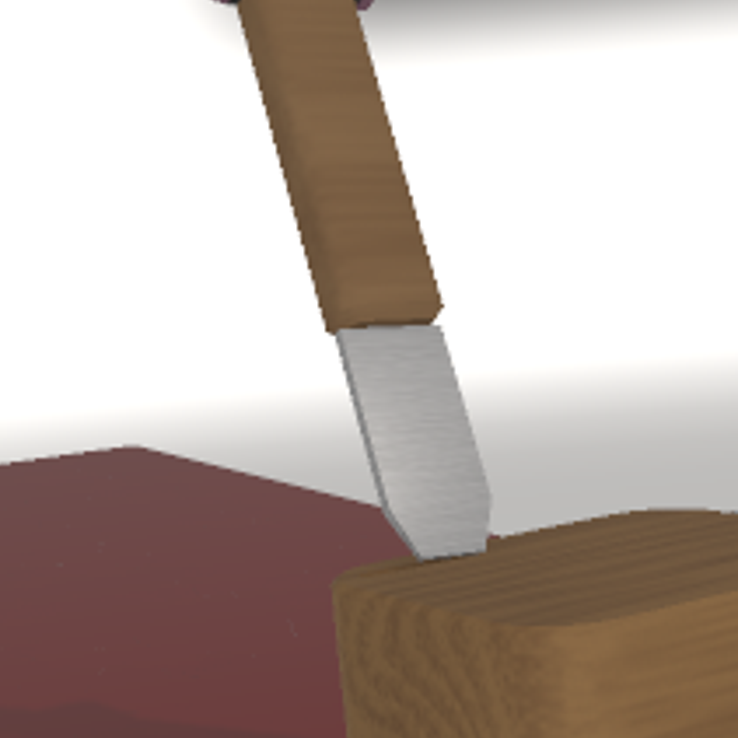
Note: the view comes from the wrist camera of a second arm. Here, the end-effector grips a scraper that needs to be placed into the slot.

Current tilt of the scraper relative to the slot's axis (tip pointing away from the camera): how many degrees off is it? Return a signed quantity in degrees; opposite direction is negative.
-26
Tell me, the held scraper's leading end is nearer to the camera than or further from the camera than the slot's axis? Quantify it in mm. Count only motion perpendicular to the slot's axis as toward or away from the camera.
Unclear from this view: probably between 7.0 mm nearer and 5.0 mm further. A closer look or another angle would help.
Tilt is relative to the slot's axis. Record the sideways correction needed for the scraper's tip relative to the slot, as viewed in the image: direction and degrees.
Left, 10°
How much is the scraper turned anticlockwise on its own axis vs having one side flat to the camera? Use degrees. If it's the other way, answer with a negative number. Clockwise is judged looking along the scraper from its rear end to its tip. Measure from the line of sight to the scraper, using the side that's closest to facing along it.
+31
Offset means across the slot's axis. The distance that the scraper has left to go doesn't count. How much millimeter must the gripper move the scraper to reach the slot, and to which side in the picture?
5.6 mm to the left
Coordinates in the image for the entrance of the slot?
[415, 565]
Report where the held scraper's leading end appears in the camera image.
[452, 555]
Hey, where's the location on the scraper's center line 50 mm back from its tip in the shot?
[367, 256]
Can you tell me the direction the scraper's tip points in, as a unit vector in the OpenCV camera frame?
[0.28, 0.93, -0.26]
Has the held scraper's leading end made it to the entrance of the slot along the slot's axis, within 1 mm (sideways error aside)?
yes
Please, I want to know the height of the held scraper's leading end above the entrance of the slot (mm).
0.8 mm
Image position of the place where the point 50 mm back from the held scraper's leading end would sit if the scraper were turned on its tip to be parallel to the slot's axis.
[420, 215]
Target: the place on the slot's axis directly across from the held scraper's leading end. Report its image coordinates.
[415, 560]
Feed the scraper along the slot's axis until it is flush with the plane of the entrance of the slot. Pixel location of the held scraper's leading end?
[453, 560]
